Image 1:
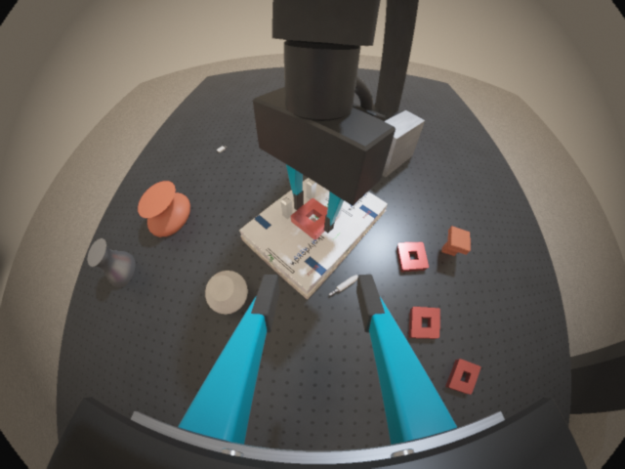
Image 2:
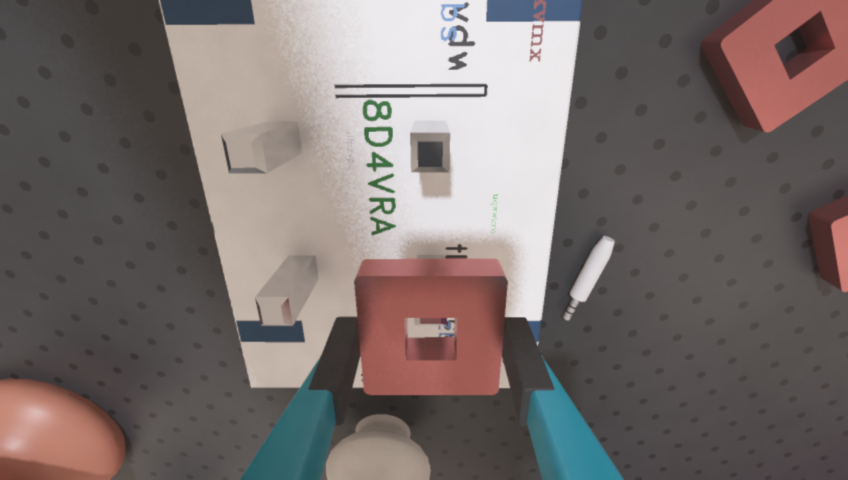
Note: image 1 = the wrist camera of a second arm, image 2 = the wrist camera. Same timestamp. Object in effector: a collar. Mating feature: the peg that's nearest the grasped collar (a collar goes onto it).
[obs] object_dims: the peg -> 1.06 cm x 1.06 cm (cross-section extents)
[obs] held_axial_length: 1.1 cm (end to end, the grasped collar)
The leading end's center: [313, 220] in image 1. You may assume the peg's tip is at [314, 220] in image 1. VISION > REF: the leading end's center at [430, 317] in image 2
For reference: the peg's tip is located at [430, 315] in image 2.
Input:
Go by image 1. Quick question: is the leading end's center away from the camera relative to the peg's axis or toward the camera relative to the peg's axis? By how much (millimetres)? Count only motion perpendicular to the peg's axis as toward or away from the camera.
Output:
Toward, 0.7 mm
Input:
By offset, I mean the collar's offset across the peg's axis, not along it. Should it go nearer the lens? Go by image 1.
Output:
No
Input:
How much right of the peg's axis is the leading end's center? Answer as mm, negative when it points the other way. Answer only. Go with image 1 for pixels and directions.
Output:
-0.5
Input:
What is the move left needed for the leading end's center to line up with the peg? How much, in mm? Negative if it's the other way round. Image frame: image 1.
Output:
-0.5
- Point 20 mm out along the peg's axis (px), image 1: [314, 210]
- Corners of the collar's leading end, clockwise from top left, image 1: [290, 221], [312, 203], [336, 220], [315, 240]
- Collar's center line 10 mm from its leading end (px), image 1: [313, 215]
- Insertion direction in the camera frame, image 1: [-0.03, 0.57, 0.82]
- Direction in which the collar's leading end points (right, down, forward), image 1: [-0.04, 0.58, 0.82]
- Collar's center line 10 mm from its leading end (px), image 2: [430, 337]
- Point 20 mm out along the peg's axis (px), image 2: [430, 358]
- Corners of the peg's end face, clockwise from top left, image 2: [419, 306], [441, 306], [441, 323], [420, 323]
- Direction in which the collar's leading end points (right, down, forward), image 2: [0.01, -0.38, 0.92]
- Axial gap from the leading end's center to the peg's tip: 0.3 mm
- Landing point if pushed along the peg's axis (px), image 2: [430, 317]
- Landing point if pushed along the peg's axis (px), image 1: [313, 220]
